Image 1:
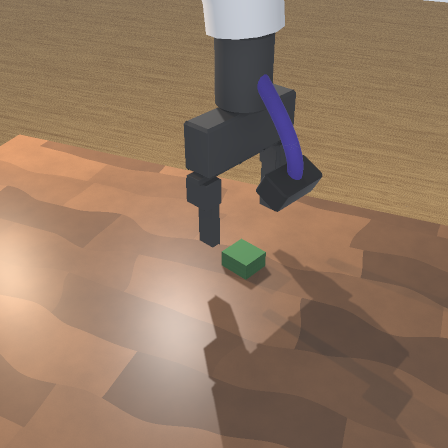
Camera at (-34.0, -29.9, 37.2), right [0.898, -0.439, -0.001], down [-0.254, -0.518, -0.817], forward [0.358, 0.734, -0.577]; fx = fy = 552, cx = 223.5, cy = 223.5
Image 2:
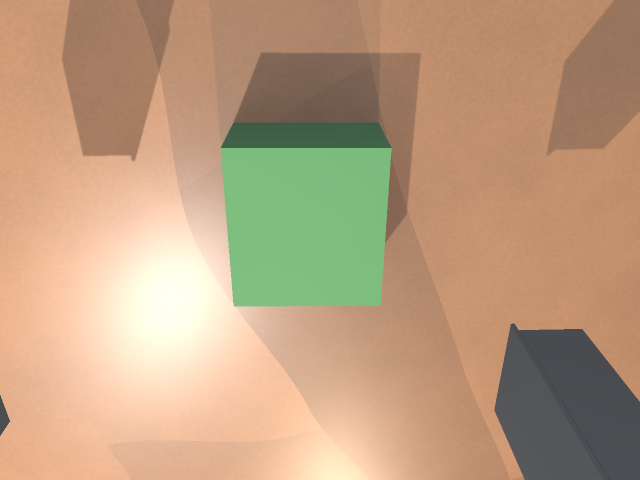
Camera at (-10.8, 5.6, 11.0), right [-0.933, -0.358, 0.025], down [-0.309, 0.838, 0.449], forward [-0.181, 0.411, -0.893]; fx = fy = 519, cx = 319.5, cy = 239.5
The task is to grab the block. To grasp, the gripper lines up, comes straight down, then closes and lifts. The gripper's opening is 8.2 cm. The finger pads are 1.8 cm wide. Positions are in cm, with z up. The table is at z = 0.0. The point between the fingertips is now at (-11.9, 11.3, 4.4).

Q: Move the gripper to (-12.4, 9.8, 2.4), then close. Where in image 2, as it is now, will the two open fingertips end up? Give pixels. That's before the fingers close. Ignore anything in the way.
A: (86, 253) and (528, 245)

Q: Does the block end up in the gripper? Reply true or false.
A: false
